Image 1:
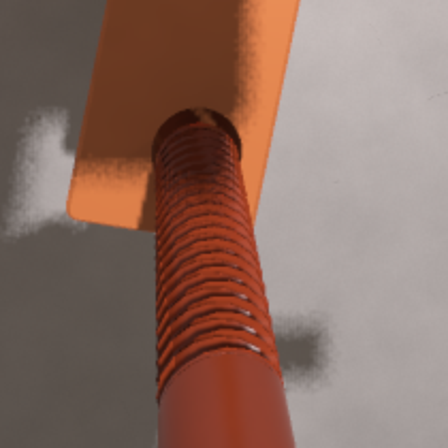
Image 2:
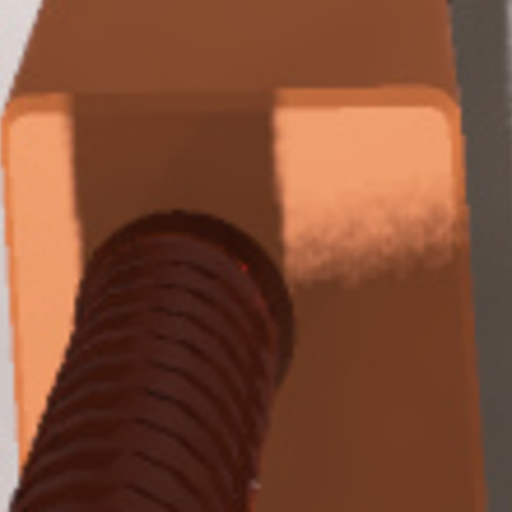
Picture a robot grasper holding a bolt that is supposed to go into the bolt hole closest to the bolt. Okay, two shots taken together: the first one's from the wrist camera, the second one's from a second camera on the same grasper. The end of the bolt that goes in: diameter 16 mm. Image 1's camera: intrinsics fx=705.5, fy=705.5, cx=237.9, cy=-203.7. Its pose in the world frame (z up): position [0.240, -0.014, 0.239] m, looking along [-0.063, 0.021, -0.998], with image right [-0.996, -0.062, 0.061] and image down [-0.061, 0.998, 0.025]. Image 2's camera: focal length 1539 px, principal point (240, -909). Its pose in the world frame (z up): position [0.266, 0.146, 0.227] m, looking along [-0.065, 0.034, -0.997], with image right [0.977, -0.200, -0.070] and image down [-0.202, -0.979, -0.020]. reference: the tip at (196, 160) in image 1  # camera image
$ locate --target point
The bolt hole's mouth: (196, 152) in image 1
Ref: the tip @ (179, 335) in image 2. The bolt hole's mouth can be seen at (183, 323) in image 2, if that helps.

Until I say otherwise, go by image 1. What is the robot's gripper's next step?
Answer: Tilt the bolt's back end 3° to the left and 5° nearer to the camera, pivoting on its tip. Shift the bolt 1 mm nearer to the camera. Then guide it straight in.
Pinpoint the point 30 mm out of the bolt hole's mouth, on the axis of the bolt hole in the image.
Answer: (197, 259)
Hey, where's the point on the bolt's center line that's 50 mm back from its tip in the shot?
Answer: (223, 419)
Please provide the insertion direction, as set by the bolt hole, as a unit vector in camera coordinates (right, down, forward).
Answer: [-0.06, -0.03, 1.00]
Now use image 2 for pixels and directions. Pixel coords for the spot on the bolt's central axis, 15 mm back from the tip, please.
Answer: (137, 495)
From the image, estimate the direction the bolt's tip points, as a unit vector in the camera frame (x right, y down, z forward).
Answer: [0.15, 0.08, 0.99]
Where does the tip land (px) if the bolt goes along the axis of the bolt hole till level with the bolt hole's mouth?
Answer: (182, 317)
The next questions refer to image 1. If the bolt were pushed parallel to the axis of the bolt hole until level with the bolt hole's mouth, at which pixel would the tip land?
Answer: (196, 155)
